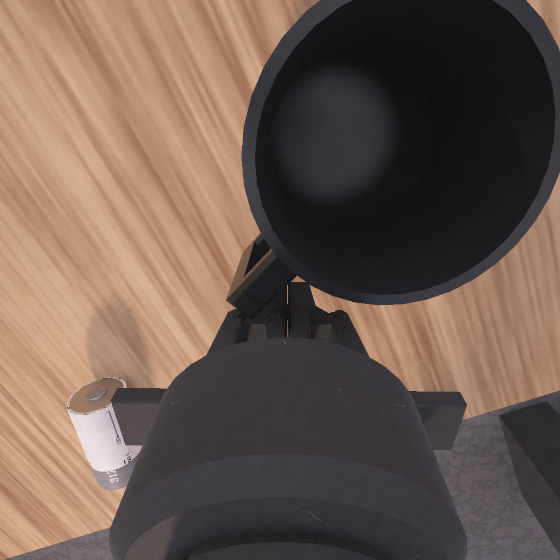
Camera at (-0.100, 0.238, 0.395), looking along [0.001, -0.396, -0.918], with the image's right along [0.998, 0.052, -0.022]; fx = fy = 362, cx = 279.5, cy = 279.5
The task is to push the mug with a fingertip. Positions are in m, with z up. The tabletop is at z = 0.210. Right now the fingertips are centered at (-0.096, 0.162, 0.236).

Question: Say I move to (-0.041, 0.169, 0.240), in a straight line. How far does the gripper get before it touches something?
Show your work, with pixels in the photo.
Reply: Path of the gripper's tip: (287, 293) to (405, 291)
Height above the table: 0.026 m to 0.030 m
Nothing is in the way.
Answer: All the way

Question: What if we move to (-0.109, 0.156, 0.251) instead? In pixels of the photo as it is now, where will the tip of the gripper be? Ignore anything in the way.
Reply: (257, 318)

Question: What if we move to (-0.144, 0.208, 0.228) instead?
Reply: (188, 190)
